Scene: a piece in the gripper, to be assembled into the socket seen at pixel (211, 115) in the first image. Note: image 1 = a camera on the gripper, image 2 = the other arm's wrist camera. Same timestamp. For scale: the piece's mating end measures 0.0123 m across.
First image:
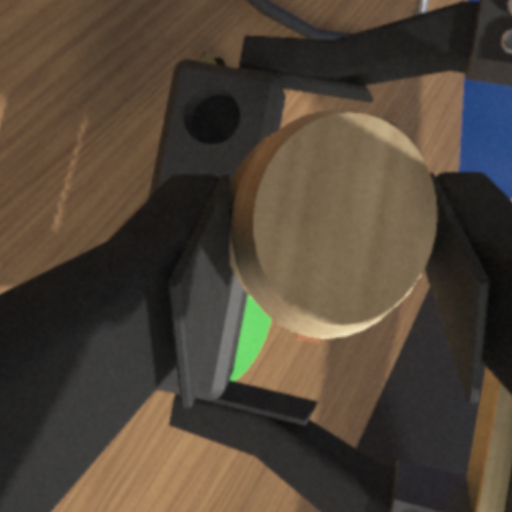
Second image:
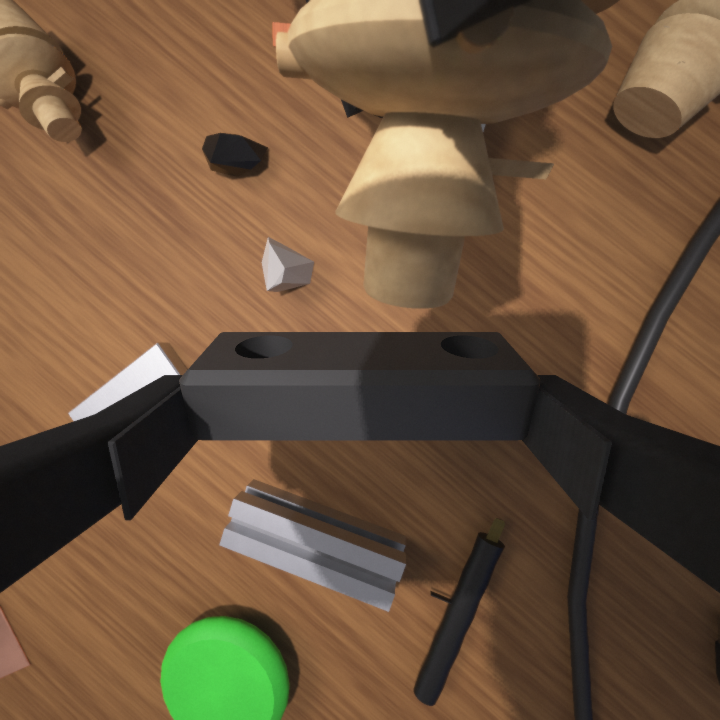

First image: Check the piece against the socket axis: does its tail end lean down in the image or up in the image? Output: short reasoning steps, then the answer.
Tip at (319, 225)
50 mm back along its center line: (345, 217)
If it were straight, that would be at (313, 245)
The difference has a component of 28.5 px up in the image
At about 9.4 px/mm, that's 28.5 / 9.4 = 3.0 mm
Its tail end leans asin(3.0 / 50) = 3° that way, so its tip points down in the image
=> up
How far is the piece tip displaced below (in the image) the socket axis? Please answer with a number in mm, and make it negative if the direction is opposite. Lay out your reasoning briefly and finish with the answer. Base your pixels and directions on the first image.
Tip at (319, 225), socket at (211, 115)
Gap along the axis ≈ 21.0 mm
Pushed straight in, it lands at (321, 221)
Its miss has a component of 105.3 px down in the image
Scale that way ≈ 4.45 px/mm
Offset = 105.3 / 4.45 = 23.7 mm
=> 23.7
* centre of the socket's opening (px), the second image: (469, 346)
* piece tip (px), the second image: (407, 292)
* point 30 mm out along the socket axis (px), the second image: (489, 206)
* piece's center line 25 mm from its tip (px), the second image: (439, 64)
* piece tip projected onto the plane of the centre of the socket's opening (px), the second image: (400, 418)
